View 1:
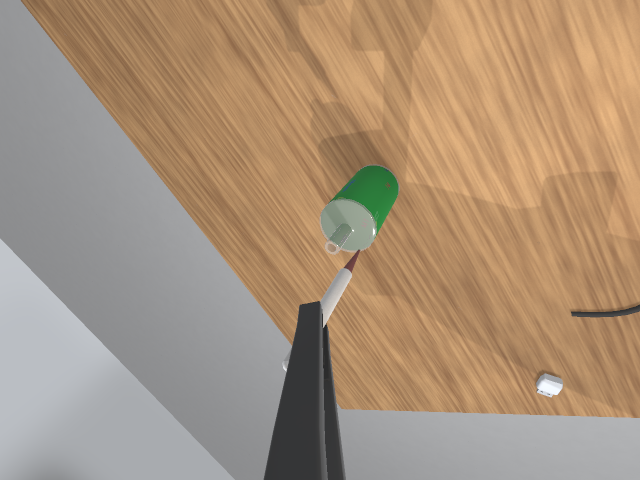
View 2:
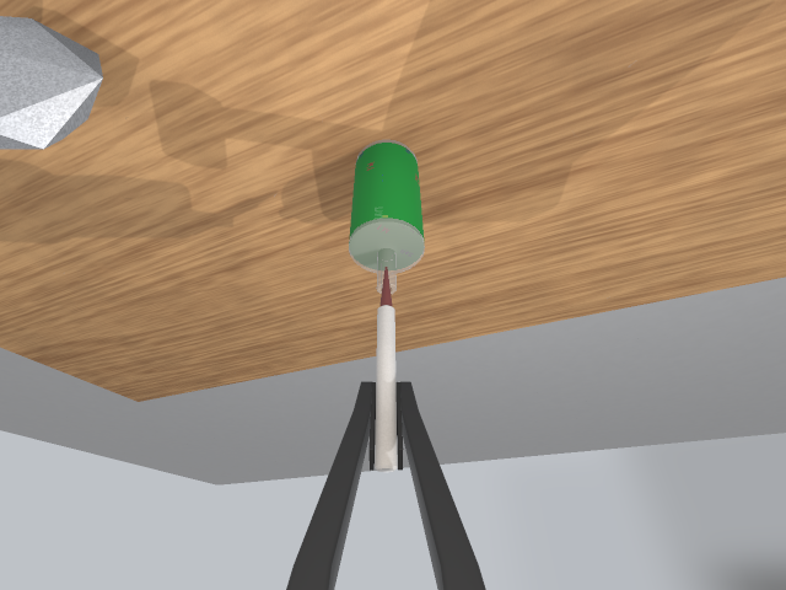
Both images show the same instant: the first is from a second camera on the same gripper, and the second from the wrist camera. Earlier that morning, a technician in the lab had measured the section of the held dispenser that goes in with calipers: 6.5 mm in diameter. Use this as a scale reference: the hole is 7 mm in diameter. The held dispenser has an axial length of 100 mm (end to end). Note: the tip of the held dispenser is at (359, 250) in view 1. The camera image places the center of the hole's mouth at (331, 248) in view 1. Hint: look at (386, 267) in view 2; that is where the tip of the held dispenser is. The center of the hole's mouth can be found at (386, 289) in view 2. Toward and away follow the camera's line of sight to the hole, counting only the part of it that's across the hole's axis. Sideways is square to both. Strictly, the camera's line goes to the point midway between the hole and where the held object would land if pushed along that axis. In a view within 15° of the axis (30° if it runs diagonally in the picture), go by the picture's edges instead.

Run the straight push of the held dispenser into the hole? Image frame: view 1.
No. Shift the held dispenser 17.2 mm left and 14.0 mm to the far side. Then slide it straight in.
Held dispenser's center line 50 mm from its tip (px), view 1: (331, 297)
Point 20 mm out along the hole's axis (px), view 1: (320, 263)
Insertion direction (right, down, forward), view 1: [0.42, -0.50, 0.76]
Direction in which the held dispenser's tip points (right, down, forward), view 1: [0.42, -0.50, 0.76]
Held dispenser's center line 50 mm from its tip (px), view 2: (386, 351)
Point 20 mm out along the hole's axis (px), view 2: (386, 318)
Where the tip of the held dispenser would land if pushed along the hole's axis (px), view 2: (386, 264)
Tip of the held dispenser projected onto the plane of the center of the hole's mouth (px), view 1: (360, 248)
